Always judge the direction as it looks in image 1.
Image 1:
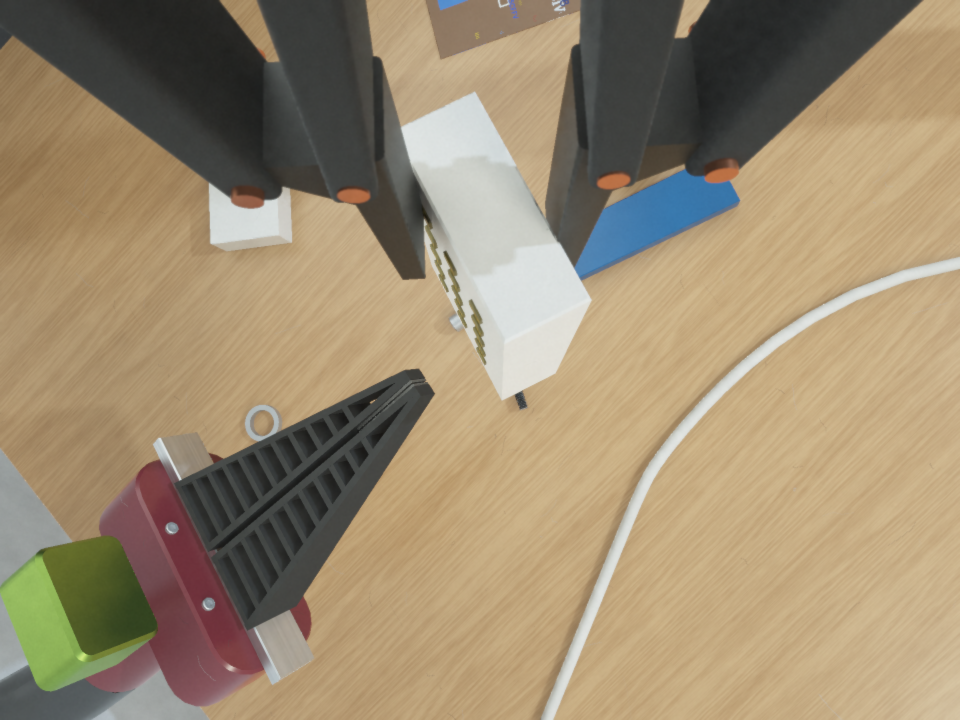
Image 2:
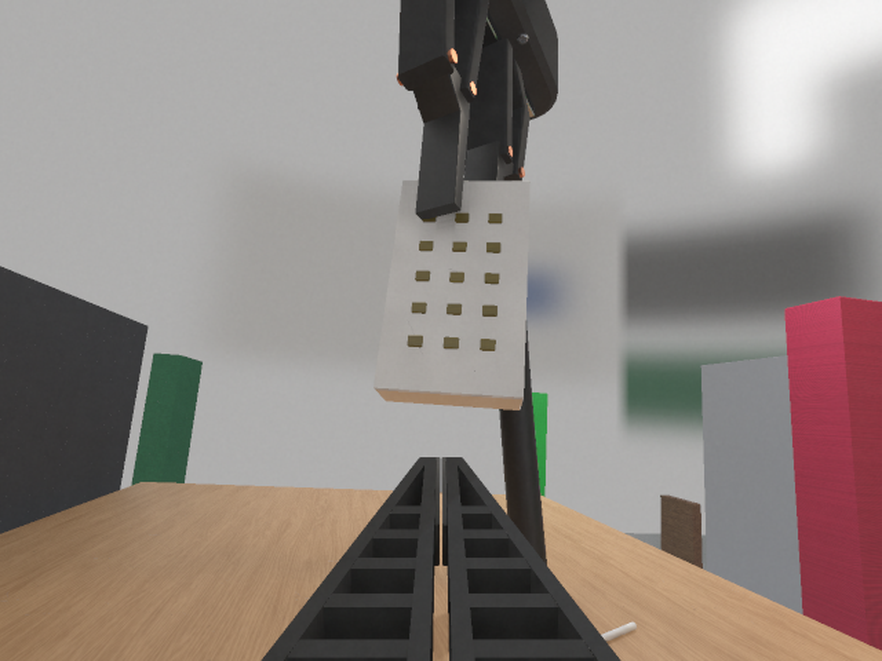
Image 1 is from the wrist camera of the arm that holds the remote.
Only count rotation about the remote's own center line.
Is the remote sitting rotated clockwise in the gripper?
no
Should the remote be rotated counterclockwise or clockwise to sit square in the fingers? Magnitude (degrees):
clockwise, 24°
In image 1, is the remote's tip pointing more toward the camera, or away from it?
away
